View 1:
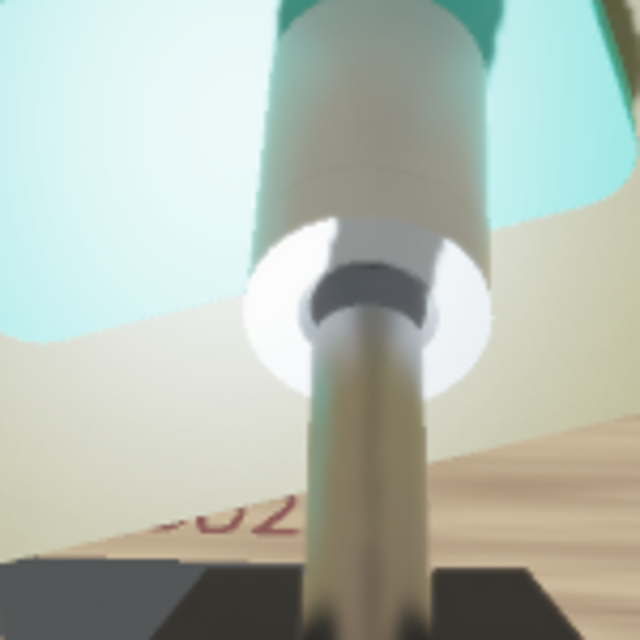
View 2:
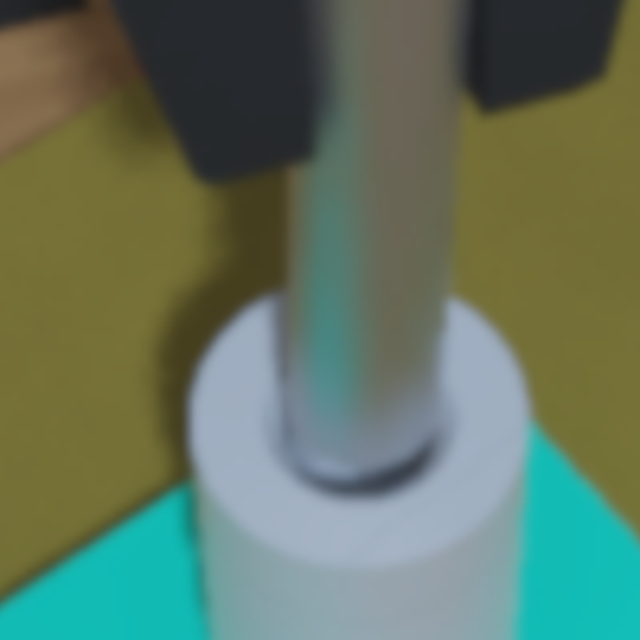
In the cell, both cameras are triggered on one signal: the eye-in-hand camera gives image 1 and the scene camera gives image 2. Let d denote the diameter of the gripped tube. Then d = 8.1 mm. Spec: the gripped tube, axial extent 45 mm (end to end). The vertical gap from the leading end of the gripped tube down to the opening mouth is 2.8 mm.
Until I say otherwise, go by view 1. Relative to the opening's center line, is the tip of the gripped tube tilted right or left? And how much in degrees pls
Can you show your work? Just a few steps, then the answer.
Tip at (366, 348)
20 mm back along its center line: (366, 547)
If it were straight, that would be at (358, 545)
The difference has a component of 8.4 px right
At about 15.33 px/mm, that's 8.4 / 15.33 = 0.5 mm
Its back end leans asin(0.5 / 20) = 1° that way, so its tip points left
=> 1 degree left
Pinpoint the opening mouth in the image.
(367, 315)
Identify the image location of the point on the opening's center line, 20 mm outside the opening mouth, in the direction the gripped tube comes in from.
(359, 507)
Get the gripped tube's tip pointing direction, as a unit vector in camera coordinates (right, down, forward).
[0.00, -0.66, 0.75]
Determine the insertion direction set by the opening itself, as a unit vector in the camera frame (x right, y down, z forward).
[0.03, -0.65, 0.76]
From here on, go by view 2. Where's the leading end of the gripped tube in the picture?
(363, 402)
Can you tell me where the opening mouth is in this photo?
(359, 418)
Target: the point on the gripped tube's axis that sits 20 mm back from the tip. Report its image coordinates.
(372, 191)
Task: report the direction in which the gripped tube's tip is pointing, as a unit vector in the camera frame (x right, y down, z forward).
[-0.08, 0.45, 0.89]
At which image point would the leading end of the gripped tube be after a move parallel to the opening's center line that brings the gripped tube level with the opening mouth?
(364, 429)
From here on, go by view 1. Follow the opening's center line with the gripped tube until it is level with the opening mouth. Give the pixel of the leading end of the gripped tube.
(367, 323)
